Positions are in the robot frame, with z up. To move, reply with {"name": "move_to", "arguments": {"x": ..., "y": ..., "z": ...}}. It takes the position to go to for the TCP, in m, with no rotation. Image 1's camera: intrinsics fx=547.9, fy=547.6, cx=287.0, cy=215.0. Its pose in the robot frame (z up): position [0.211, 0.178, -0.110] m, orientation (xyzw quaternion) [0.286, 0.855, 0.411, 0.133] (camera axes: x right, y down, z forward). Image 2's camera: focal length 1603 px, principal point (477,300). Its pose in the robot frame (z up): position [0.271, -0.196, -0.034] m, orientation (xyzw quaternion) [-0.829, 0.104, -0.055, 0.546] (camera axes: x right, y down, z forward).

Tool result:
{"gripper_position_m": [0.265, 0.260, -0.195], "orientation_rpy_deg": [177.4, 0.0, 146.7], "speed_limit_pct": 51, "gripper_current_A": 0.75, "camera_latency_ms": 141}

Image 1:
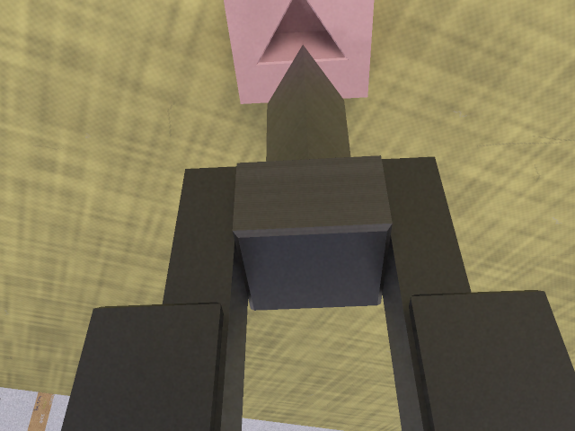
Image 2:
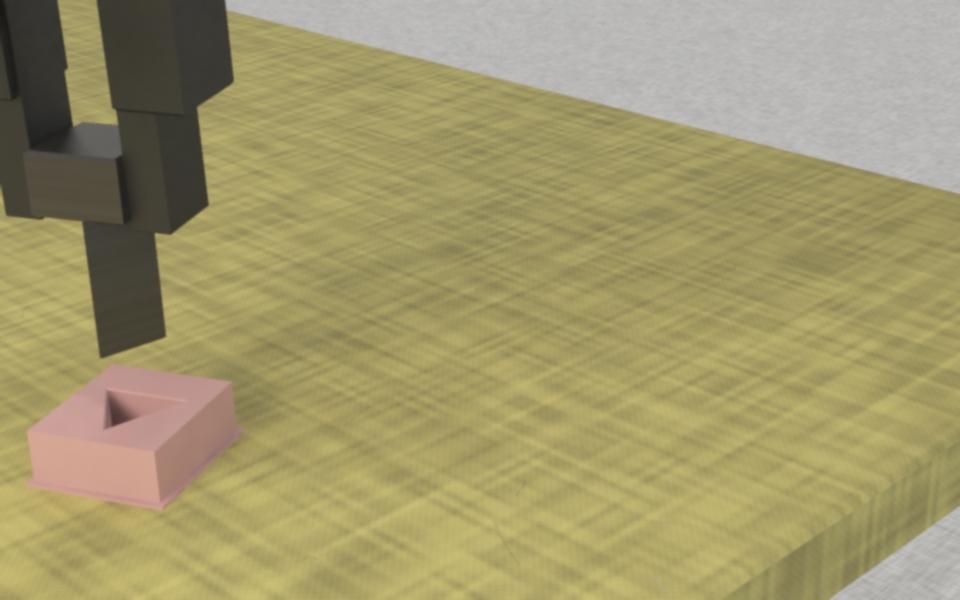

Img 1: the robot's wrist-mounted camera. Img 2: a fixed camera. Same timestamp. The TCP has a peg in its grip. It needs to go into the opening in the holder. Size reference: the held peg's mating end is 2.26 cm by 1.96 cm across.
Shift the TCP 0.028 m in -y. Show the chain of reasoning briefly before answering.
Now at [0.265, 0.260, -0.195]
Move by [0.000, -0.028, 0.000]
x: 0.265 + 0.000 = 0.265
y: 0.260 - 0.028 = 0.232
z: -0.195 + 0.000 = -0.195
Answer: {"name": "move_to", "arguments": {"x": 0.265, "y": 0.232, "z": -0.195}}
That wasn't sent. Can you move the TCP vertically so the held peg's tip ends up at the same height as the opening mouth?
{"name": "move_to", "arguments": {"x": 0.265, "y": 0.260, "z": -0.216}}
